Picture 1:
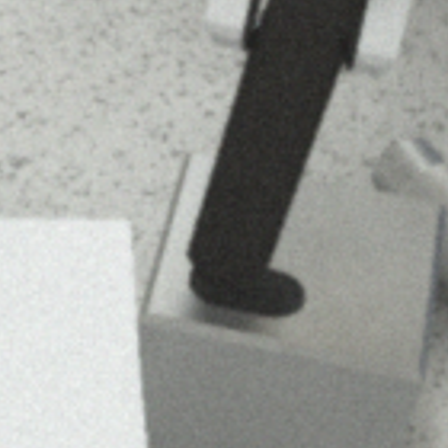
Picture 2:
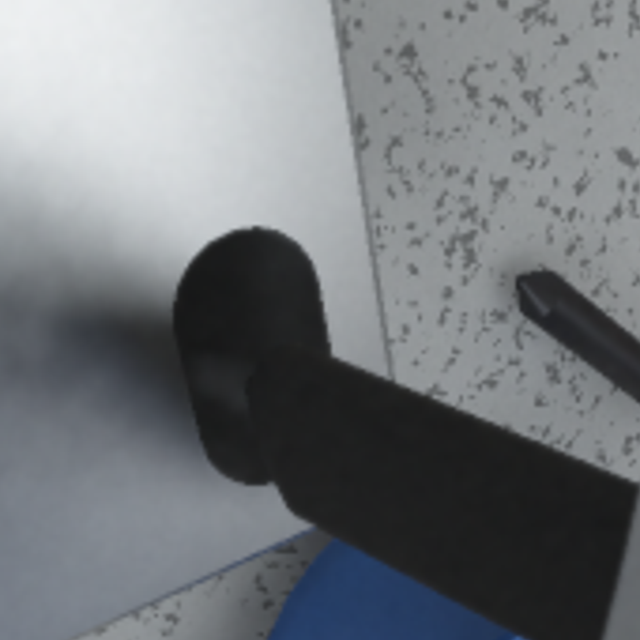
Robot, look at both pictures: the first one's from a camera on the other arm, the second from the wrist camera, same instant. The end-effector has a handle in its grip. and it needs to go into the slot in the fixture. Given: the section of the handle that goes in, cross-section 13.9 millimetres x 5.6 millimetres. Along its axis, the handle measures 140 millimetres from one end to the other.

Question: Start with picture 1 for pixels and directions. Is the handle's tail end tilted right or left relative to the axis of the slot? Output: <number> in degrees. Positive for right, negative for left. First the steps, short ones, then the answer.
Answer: Leading end at [220, 279]
50 mm back along its center line: [300, 41]
If it were straight, that would be at [268, 34]
The difference has a component of 33.7 px right
At about 6.87 px/mm, that's 33.7 / 6.87 = 4.9 mm
Its tail end leans asin(4.9 / 50) = 6° that way, so its leading end points left
=> 6
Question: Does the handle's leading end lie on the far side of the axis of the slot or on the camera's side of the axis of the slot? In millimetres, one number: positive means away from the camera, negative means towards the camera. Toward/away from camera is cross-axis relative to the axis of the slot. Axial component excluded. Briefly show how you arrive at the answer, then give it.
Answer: Picture 1: leading end at [220, 279], slot at [246, 287]
Picture 2: leading end at [274, 420], slot at [260, 361]
Let g be the gap along the axis, d the offset away from picture 1's camera, and s the offset to the right in picture 1
s ≈ -4.6 mm
In picture 1 it looks 0.6 mm out along the axis: 0.72 g + 0.69 d + 0.01 s = 0.6
In picture 2 it looks 2.9 mm out along the axis: 0.6 g - 0.54 d - 0.59 s = 2.9
Solving: g = 0.6 mm, d = 0.3 mm
=> 0.3
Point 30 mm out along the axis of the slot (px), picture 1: [275, 149]
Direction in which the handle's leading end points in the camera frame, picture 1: [-0.16, 0.64, 0.75]
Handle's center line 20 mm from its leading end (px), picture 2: [432, 495]
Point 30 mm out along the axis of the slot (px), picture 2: [523, 514]
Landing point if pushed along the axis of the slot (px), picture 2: [270, 417]
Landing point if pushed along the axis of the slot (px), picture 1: [220, 281]
